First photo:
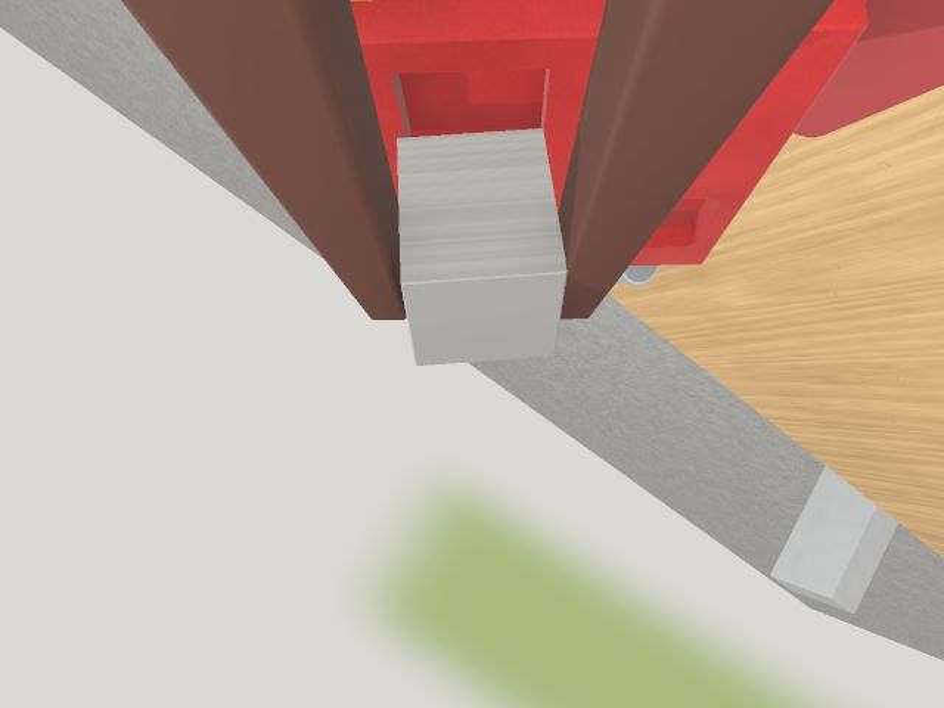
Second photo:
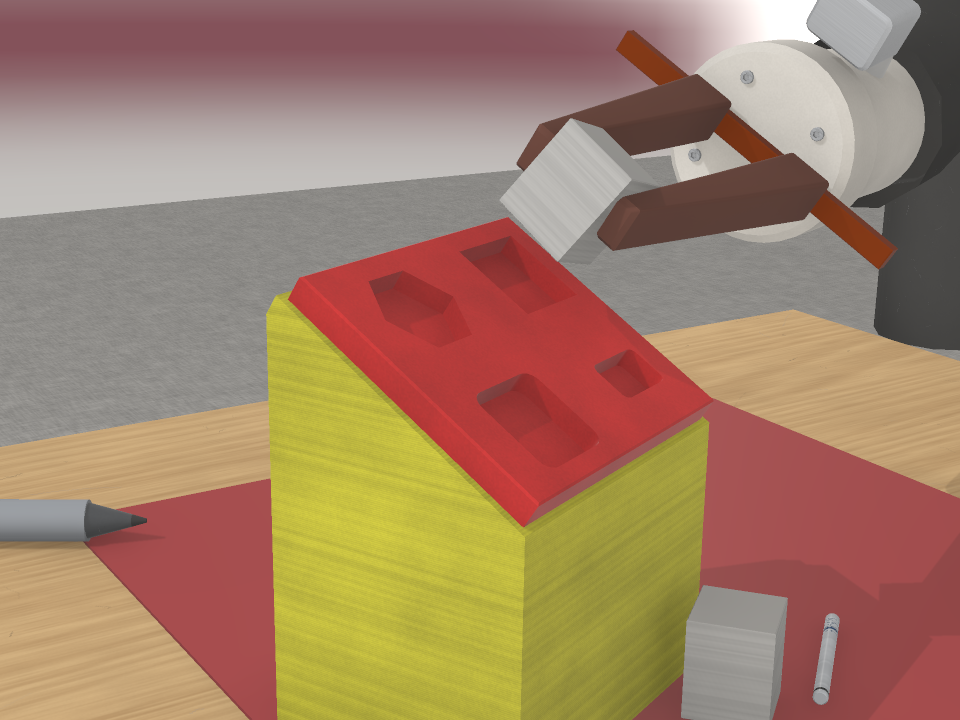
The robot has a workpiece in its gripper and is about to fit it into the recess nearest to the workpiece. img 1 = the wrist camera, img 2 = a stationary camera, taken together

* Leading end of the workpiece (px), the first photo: [471, 184]
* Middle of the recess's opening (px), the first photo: [473, 117]
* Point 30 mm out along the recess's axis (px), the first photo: [473, 251]
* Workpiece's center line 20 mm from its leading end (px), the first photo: [479, 263]
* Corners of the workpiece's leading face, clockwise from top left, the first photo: [396, 137], [542, 127], [534, 224], [410, 232]
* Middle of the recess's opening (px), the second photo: [518, 273]
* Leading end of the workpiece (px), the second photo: [544, 233]
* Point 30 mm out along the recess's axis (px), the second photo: [565, 199]
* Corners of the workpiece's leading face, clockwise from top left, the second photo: [498, 200], [533, 206], [589, 265], [557, 262]
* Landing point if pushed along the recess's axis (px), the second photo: [520, 272]
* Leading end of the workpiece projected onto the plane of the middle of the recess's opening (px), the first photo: [471, 114]
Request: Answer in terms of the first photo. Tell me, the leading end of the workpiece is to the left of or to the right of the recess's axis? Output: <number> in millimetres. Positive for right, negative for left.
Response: -0.3
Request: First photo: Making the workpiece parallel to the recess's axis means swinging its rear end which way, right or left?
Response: Left
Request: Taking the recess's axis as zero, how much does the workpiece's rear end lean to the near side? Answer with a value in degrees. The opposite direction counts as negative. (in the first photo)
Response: 15
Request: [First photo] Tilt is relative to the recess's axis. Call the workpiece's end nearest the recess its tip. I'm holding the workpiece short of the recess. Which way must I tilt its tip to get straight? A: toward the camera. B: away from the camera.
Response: A
